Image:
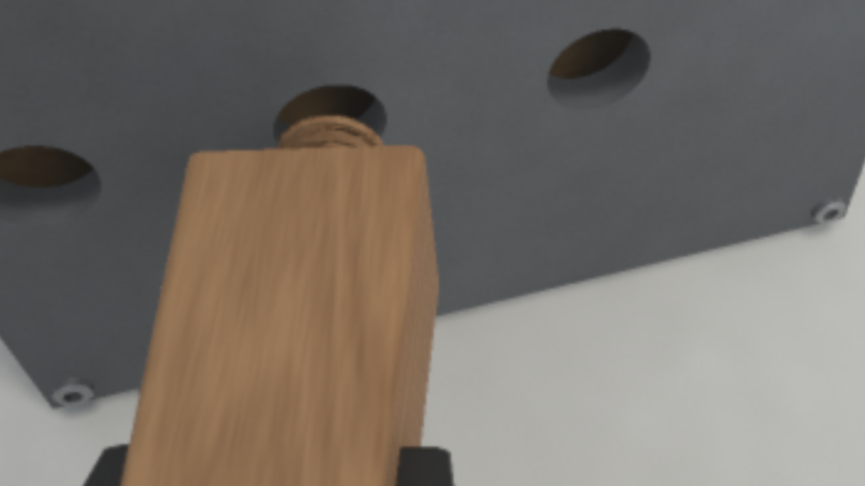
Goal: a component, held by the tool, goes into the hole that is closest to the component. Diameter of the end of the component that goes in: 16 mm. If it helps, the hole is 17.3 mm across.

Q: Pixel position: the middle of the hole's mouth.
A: [330, 126]
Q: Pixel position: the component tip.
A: [333, 153]
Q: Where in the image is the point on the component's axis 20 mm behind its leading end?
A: [316, 263]
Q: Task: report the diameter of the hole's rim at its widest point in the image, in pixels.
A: 114
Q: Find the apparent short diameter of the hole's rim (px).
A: 79
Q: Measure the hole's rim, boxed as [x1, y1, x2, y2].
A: [273, 84, 386, 165]
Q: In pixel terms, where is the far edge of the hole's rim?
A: [338, 163]
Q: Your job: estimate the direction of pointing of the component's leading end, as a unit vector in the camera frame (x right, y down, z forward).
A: [-0.01, -0.66, 0.75]
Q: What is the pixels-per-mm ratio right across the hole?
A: 6.7
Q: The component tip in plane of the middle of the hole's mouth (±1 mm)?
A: no
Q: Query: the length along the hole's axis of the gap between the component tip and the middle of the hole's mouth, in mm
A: 10
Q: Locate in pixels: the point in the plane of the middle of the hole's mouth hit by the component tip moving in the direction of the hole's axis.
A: [323, 106]
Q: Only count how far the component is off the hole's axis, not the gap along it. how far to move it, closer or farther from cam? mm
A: farther, 4 mm
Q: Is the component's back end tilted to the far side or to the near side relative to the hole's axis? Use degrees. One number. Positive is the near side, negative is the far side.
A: 5
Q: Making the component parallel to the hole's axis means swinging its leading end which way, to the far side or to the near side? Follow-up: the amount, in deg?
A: 5° to the near side
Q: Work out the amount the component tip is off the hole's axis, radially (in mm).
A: 4
